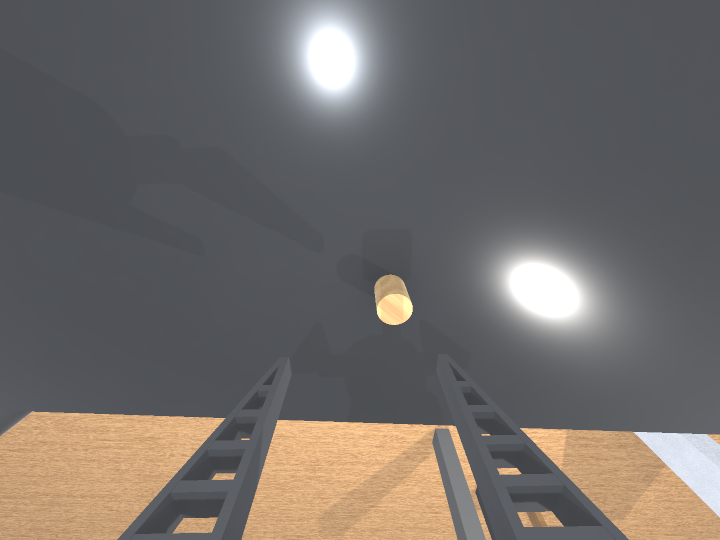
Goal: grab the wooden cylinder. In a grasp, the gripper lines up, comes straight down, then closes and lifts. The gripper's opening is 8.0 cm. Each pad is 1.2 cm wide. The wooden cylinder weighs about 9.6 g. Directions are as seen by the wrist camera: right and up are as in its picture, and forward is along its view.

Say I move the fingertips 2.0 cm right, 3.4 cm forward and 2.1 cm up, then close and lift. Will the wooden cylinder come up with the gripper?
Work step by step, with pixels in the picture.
Open fingertips: (332, 316) and (451, 314)
Their height above the table: 4.0 cm
Way in: clear.
Between the pads: nothing. They close 0.8 cm short of it.
Answer: No.

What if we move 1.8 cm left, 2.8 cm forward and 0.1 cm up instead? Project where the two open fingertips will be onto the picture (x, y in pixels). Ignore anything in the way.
(273, 348) and (396, 345)

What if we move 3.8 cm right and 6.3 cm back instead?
(361, 442) and (625, 437)

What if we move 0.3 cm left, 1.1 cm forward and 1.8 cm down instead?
(290, 389) and (426, 386)

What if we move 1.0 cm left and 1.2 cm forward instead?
(278, 358) and (414, 355)
